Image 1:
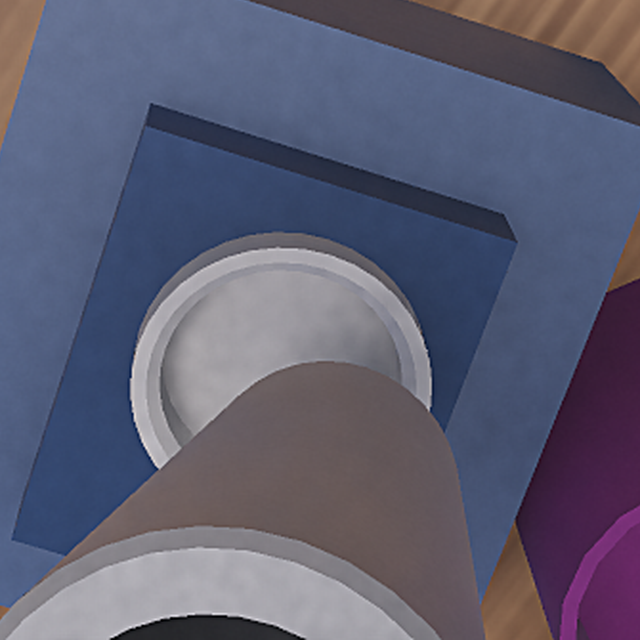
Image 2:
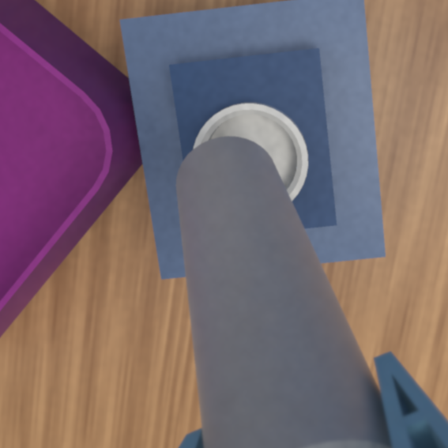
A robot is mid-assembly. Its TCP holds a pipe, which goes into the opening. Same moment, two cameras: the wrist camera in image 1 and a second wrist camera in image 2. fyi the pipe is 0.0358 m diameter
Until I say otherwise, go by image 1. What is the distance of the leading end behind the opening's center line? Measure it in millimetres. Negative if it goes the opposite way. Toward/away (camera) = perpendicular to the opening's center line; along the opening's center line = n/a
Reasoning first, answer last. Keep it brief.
Leading end at (327, 493), opening at (281, 390)
Gap along the axis ≈ 33.3 mm
Pushed straight in, it lands at (316, 390)
Its miss has a component of 3.0 px away from the viewer
Scale that way ≈ 5.95 px/mm
Offset = 3.0 / 5.95 = 0.5 mm
=> 0.5

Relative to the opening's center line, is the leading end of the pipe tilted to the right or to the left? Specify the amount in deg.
4° right

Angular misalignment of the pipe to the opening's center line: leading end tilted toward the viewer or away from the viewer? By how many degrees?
20° away

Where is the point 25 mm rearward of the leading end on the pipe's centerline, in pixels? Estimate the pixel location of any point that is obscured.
(317, 526)

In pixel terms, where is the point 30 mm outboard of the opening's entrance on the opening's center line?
(286, 482)

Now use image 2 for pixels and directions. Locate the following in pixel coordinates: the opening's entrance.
(250, 161)

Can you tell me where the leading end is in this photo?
(227, 183)

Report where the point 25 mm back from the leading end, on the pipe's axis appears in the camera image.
(237, 217)

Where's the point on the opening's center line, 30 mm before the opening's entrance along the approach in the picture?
(242, 175)

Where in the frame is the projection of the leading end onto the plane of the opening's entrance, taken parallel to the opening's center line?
(237, 167)

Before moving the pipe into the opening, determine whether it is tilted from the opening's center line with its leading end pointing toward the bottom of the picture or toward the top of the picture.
Up

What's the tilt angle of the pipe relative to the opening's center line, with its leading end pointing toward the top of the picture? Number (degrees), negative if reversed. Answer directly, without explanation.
15
